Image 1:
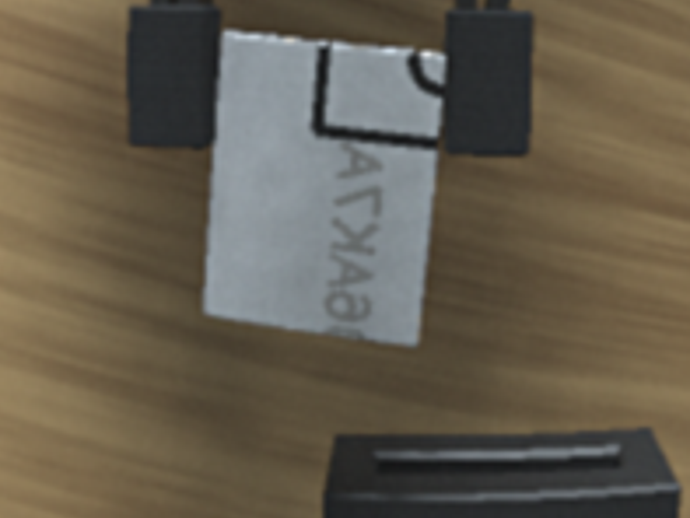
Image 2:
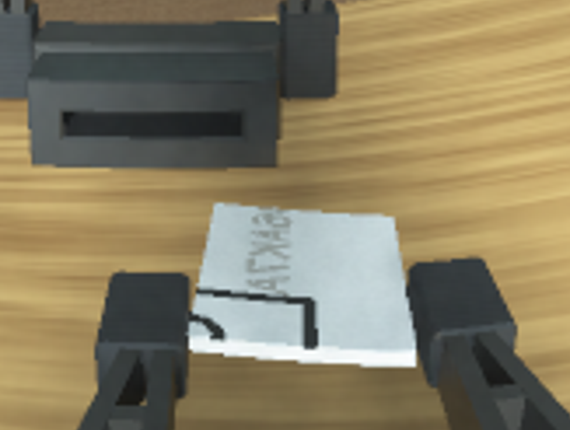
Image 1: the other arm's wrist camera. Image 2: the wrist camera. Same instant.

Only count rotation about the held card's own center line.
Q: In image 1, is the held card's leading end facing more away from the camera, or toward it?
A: Away
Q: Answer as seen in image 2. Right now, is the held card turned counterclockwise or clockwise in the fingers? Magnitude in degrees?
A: Clockwise, 6°
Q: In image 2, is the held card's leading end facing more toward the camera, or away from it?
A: Away
